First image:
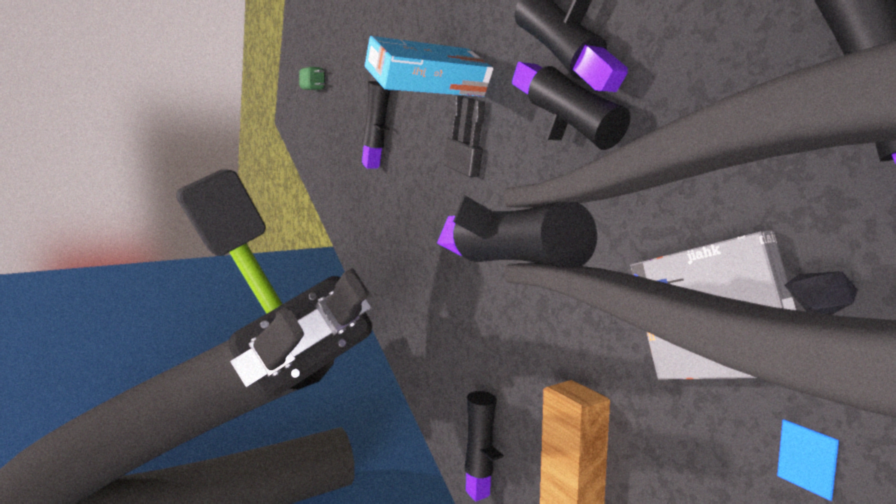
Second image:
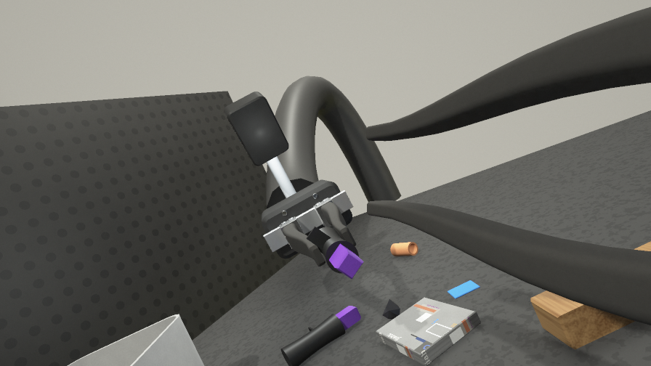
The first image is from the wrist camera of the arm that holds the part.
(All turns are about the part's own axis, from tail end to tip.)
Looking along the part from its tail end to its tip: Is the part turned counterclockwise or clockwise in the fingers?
Clockwise
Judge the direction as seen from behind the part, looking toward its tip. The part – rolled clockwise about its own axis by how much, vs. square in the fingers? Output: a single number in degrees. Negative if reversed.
26
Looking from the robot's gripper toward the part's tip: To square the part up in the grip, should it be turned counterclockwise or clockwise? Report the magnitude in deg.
26° counterclockwise
